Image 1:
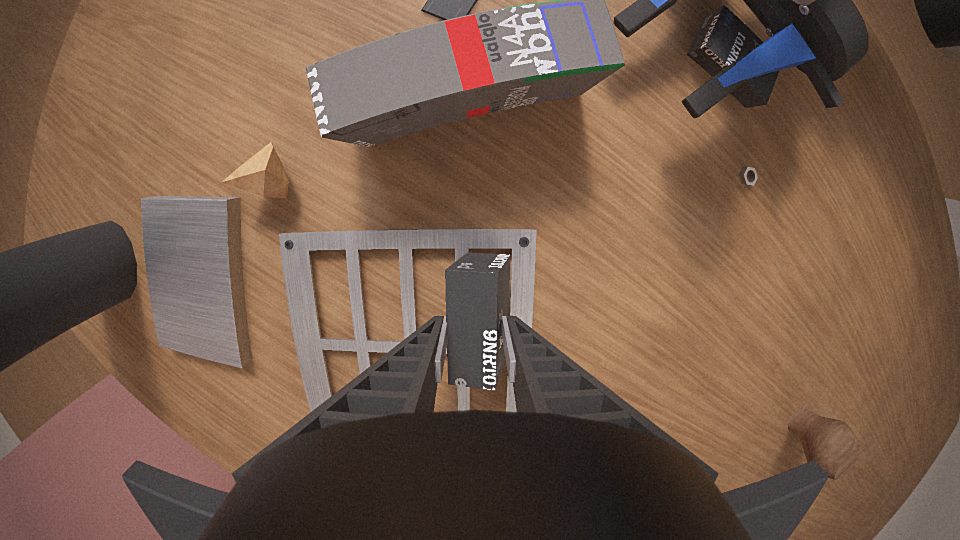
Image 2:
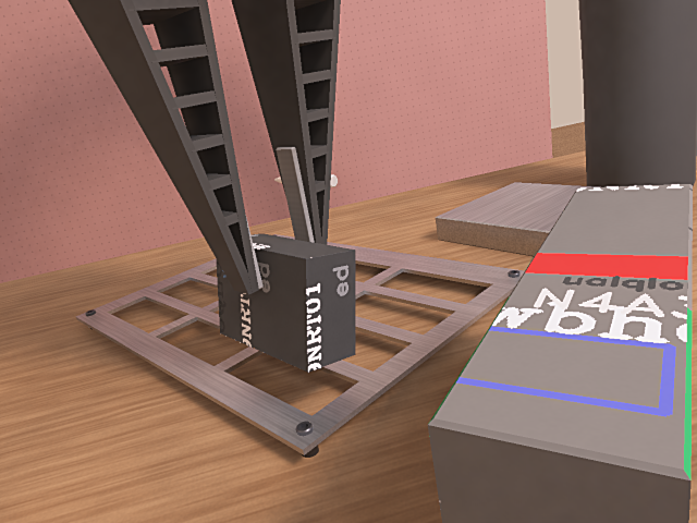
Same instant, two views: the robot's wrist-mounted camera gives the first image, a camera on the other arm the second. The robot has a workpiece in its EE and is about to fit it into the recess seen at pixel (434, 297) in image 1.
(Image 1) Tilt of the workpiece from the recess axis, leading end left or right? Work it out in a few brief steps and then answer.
Leading end at (488, 304)
30 mm back along its center line: (472, 331)
If it were straight, that would be at (490, 333)
The difference has a component of 18.5 px left
At about 2.79 px/mm, that's 18.5 / 2.79 = 6.6 mm
Its tail end leans asin(6.6 / 30) = 13° that way, so its leading end points right
So: right

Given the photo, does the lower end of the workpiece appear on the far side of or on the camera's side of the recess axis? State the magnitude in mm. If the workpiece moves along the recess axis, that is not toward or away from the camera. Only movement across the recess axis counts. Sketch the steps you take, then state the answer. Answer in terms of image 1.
Image 1: leading end at (488, 304), recess at (434, 297)
Image 2: leading end at (284, 343), recess at (343, 340)
Let g be the gap along the axis, d the offset away from image 1's camera, and s the offset to the right in image 1
s ≈ 24.1 mm
In image 1 it looks -3.9 mm out along the axis: 0.34 g + 0.92 d - 0.19 s = -3.9
In image 2 it looks 2.7 mm out along the axis: 0.89 g + 0.39 d - 0.25 s = 2.7
Solving: g = 11.3 mm, d = -3.4 mm
So: 3.4 mm to the camera's side

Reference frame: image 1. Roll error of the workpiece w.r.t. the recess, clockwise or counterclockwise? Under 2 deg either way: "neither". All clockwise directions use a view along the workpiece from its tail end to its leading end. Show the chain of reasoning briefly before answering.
Across its leading end, its midline runs from (467, 303) to (509, 306)
Matched to the recess, that would run from (467, 303) to (509, 306)
So it's rolled about 0°
So: neither

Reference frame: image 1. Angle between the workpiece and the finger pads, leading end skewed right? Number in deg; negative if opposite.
13

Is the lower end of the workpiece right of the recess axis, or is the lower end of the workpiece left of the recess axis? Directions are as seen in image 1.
right
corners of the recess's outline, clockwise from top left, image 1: (411, 248), (454, 248), (456, 342), (416, 342)
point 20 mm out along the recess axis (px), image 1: (429, 313)
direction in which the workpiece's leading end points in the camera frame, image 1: [0.22, -0.25, 0.94]
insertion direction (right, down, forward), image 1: [0.00, -0.27, 0.96]
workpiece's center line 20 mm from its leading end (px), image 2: (282, 281)
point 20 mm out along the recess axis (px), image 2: (332, 288)
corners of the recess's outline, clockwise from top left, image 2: (281, 337), (319, 315), (412, 343), (373, 371)
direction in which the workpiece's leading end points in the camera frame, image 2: [0.00, 0.98, 0.20]
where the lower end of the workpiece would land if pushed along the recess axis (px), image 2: (291, 374)
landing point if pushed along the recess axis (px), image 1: (487, 296)
